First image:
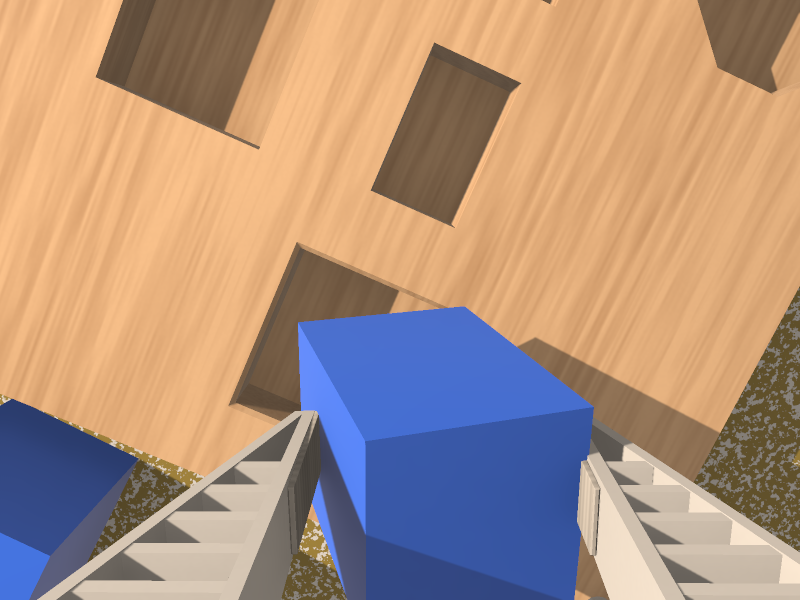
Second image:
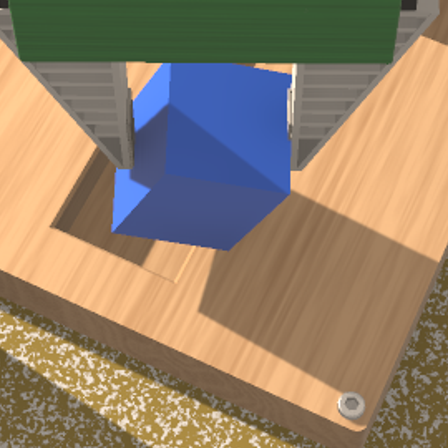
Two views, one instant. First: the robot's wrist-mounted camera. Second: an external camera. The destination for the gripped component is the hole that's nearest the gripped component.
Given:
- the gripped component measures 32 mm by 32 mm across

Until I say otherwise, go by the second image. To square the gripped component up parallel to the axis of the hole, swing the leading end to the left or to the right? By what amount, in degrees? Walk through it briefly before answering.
Leading end at [173, 184]
30 mm back along its center line: [210, 144]
If it were straight, that would be at [174, 125]
The difference has a component of 35.8 px to the right
At about 3.97 px/mm, that's 35.8 / 3.97 = 9.0 mm
Its rear end leans asin(9.0 / 30) = 17° that way, so its leading end points to the left
Final answer: 17 degrees right
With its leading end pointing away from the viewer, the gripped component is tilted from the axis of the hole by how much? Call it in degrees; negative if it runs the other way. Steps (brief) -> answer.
Leading end at [173, 184]
30 mm back along its center line: [210, 144]
If it were straight, that would be at [174, 125]
The difference has a component of 15.1 px toward the viewer
At about 3.43 px/mm, that's 15.1 / 3.43 = 4.4 mm
Its rear end leans asin(4.4 / 30) = 8° that way, so its leading end points away from the viewer
Final answer: +8
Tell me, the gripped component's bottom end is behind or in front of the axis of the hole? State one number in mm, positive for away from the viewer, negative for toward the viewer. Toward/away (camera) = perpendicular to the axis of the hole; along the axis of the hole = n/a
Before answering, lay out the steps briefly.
The second image: leading end at [173, 184], hole at [143, 199]
The first image: leading end at [383, 393], hole at [346, 361]
Let g be the gap along the axis, d the offset away from the second image's camera, and s the offset to the right in the second image
s ≈ 8.0 mm
In the second image it looks 3.8 mm out along the axis: 0.49 g + 0.87 d - 0.01 s = 3.8
In the first image it looks 4.0 mm out along the axis: 0.26 g - 0.92 d - 0.28 s = 4.0
Solving: g = 13.3 mm, d = -3.0 mm
Final answer: -3.0
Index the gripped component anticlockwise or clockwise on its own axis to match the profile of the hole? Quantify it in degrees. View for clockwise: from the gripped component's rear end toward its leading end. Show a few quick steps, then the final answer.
Across its leading end, its midline runs from [115, 174] to [230, 193]
Matched to the hole, that would run from [122, 152] to [224, 216]
So it's rolled about 25° anticlockwise
Final answer: 25 degrees clockwise
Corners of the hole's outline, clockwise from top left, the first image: [299, 248], [460, 318], [390, 468], [234, 403]
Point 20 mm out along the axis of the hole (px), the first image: [338, 389]
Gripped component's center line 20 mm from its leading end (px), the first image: [418, 442]
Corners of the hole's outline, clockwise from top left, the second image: [114, 122], [231, 172], [174, 279], [54, 226]
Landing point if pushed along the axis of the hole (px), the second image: [172, 209]
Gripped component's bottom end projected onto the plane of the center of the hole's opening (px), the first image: [385, 374]
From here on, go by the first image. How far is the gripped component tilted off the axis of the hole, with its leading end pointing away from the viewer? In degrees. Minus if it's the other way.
-5
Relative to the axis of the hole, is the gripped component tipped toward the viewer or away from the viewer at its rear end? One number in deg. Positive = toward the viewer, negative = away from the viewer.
-5
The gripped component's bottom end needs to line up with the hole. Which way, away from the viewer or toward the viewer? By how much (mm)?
1.4 mm toward
